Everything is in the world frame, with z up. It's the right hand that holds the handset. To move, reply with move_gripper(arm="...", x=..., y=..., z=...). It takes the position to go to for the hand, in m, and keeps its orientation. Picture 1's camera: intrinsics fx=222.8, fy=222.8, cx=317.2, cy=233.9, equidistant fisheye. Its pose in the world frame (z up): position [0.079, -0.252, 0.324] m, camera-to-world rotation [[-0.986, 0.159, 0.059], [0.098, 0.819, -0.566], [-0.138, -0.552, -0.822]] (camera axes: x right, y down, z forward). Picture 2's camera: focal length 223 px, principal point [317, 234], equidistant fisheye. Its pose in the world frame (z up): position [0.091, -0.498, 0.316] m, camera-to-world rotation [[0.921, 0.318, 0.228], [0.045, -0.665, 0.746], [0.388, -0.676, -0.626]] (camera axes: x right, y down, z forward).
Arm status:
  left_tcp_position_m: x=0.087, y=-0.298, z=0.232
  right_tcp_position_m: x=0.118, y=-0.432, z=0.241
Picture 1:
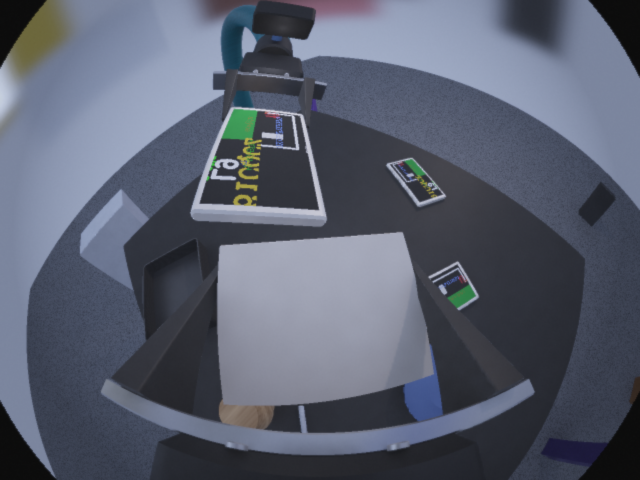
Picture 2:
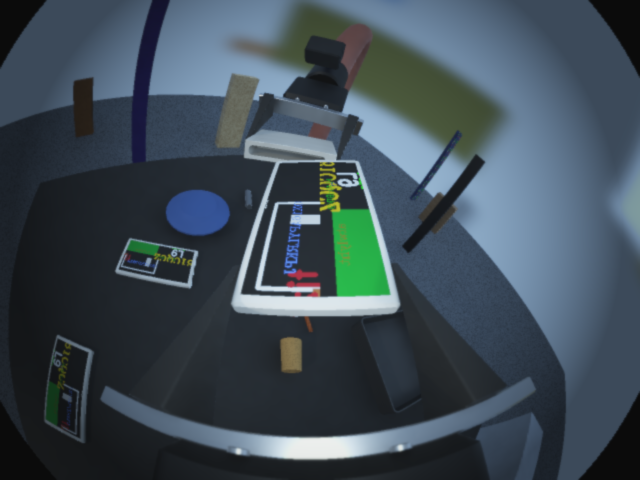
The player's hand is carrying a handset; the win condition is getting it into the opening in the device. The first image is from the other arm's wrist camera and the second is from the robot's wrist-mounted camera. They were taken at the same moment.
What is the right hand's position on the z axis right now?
0.241 m
